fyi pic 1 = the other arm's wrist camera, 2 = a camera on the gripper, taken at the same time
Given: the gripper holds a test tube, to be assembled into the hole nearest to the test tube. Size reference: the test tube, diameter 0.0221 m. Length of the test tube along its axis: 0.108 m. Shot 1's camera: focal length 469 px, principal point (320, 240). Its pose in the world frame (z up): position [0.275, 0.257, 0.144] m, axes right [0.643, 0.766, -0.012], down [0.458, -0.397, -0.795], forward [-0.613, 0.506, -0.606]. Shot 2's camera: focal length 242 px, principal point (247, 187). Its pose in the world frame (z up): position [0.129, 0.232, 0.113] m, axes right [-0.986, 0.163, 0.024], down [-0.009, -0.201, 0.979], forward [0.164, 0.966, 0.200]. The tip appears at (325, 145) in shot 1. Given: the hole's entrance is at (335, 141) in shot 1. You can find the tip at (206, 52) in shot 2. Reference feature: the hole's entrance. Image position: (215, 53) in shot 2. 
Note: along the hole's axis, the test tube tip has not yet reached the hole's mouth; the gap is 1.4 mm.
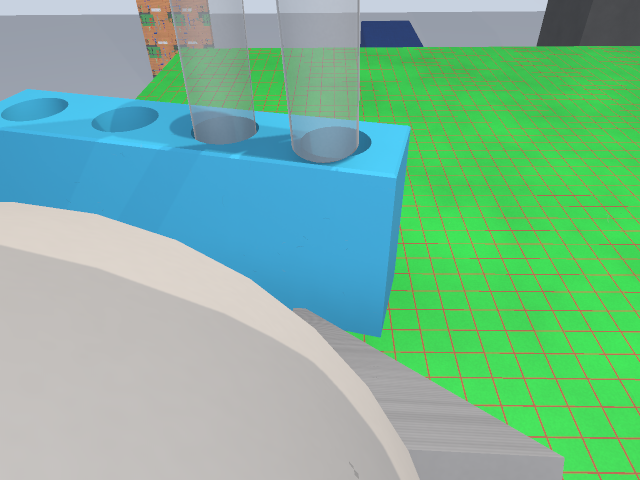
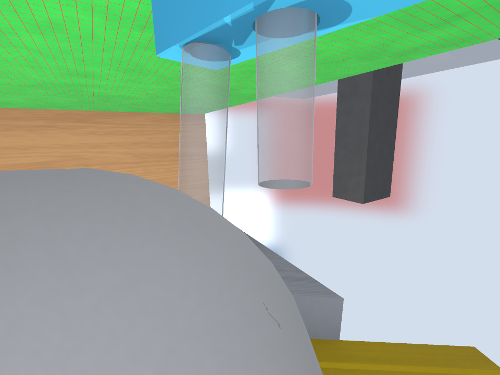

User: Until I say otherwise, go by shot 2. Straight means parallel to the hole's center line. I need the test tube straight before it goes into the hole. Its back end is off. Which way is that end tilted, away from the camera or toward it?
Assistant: Toward the camera.
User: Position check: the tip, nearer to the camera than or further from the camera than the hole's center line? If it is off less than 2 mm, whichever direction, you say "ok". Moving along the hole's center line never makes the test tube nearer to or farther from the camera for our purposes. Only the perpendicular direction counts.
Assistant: nearer
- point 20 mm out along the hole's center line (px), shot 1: (336, 83)
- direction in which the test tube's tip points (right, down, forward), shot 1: [0.05, 0.72, 0.70]
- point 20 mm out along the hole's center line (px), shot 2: (217, 97)
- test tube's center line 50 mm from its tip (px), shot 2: (202, 161)
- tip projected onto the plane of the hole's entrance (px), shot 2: (206, 49)
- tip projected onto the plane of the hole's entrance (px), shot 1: (325, 149)
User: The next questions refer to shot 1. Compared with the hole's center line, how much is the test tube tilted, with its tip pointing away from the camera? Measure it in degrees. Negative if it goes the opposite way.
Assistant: 7
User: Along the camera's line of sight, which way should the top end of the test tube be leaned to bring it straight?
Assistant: Away from the camera
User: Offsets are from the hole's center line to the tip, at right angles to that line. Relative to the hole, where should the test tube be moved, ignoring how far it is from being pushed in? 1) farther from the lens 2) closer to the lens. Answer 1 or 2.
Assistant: 1
